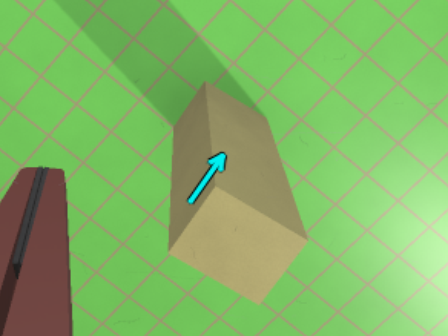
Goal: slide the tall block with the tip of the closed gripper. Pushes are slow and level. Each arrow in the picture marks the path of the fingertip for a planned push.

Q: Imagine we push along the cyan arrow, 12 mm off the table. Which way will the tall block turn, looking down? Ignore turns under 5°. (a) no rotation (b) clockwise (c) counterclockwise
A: c
